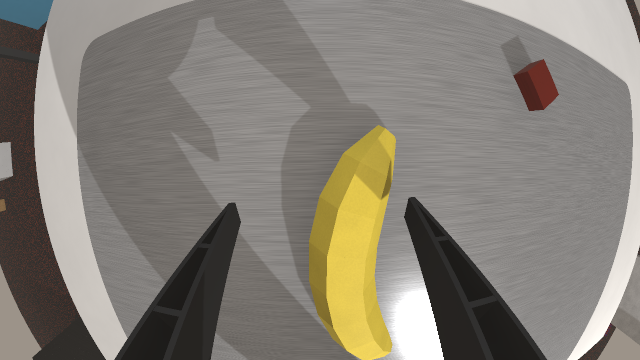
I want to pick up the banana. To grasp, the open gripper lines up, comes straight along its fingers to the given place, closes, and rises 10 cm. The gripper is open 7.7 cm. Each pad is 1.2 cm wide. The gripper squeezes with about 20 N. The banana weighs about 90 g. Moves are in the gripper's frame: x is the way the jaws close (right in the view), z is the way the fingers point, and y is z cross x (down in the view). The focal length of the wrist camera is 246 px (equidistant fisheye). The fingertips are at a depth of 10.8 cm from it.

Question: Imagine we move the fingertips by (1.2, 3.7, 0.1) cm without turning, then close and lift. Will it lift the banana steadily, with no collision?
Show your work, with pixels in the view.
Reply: Open fingertips: (275, 262) and (412, 255)
Their height above the table: 0.8 cm
Way in: clear.
The fingers overlap it by 2.7 cm from their tips.
Width at the pads: 3.5 cm
Once gripped, the pads press on it head-on.
Weight: about 90 g
Center of mass: (354, 276)
The pads can hold that.
Answer: Yes

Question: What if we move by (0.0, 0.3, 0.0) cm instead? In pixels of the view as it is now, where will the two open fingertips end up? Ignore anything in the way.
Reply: (239, 217) and (405, 211)
